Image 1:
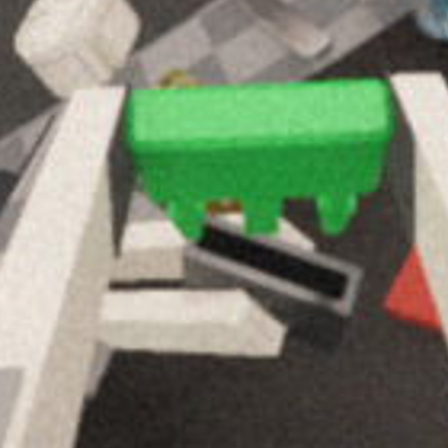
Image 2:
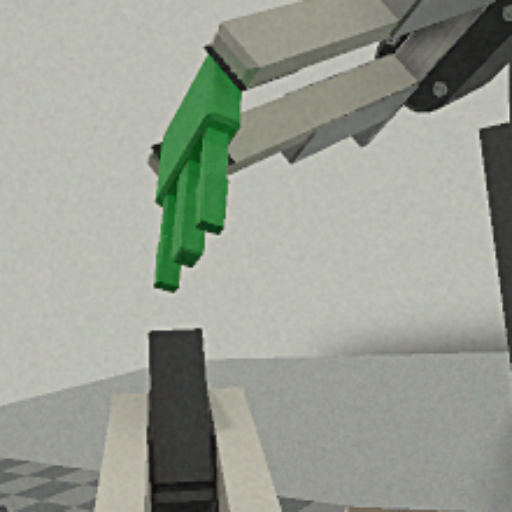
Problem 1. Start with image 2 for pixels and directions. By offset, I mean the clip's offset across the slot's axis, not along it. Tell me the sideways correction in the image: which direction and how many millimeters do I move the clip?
Left, 3 mm
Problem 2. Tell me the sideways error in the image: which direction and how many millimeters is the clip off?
Right, 3 mm
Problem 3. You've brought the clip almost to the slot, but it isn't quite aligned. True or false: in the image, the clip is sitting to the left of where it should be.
False
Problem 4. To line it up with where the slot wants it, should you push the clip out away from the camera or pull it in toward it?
Push out
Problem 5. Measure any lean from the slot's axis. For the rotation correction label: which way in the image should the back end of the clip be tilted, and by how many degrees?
Left, 7°
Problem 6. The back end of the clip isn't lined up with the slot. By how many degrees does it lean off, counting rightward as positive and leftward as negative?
+7°
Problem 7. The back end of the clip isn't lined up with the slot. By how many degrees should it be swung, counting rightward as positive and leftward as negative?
-7°
